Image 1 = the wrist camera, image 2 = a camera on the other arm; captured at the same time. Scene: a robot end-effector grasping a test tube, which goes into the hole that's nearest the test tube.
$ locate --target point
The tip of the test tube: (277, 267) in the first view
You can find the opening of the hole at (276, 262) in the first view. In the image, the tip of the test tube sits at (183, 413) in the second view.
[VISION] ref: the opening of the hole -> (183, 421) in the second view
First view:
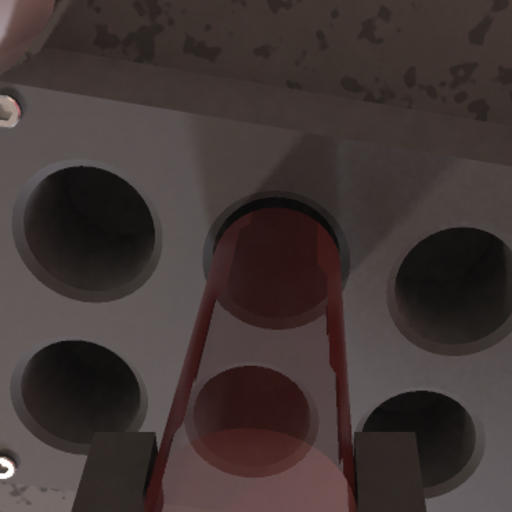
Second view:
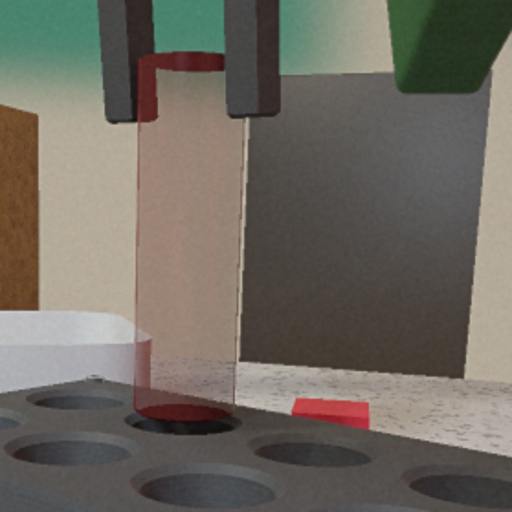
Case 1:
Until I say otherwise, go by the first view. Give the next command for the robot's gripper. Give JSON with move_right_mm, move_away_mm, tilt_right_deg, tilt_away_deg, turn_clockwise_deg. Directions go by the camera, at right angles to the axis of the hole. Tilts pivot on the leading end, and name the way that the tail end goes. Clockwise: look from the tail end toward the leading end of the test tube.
{"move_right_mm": -0.3, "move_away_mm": -0.2, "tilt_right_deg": 0, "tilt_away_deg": 0, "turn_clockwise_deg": 0}
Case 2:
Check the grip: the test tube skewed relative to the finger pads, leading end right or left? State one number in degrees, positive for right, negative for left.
0
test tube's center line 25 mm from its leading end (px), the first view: (272, 314)
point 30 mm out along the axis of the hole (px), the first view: (271, 318)
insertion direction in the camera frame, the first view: [0.00, -0.48, 0.88]
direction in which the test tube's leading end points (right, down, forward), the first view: [0.01, -0.47, 0.88]
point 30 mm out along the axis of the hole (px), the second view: (186, 312)
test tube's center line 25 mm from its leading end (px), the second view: (186, 322)
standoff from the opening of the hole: 2 mm
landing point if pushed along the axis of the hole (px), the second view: (183, 421)
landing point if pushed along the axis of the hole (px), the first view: (277, 264)
